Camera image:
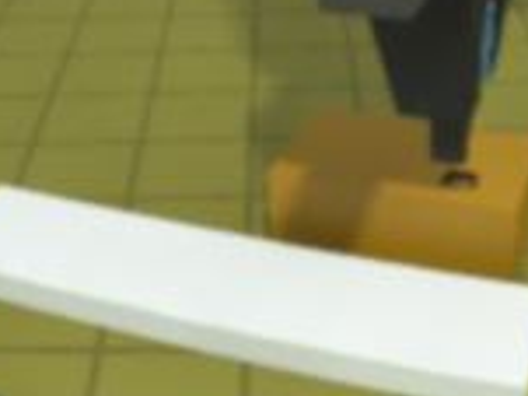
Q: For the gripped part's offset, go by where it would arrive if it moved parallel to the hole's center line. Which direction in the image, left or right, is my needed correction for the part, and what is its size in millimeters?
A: Right, 2.4 mm
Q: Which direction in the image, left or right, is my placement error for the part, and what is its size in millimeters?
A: Left, 2.4 mm
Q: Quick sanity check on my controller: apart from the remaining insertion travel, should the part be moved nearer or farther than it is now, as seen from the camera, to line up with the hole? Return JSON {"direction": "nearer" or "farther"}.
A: {"direction": "farther"}
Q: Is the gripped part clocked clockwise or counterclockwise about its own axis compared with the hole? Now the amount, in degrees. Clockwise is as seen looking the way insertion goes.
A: Hard to tell from this view: somewhere between 39° clockwise and 8° counterclockwise. A closer look or another angle would help.
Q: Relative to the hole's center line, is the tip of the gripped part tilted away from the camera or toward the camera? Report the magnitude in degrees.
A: Can't tell exactly from this view: somewhere between 12° toward and 17° away. A closer look or another angle would help.
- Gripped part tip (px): (451, 155)
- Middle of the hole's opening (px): (460, 179)
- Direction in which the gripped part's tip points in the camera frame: [0.02, 0.91, 0.42]
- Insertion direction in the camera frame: [0.01, 0.93, 0.37]
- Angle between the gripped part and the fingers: 3°
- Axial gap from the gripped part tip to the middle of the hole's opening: 12.0 mm
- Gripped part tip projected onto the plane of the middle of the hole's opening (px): (449, 201)
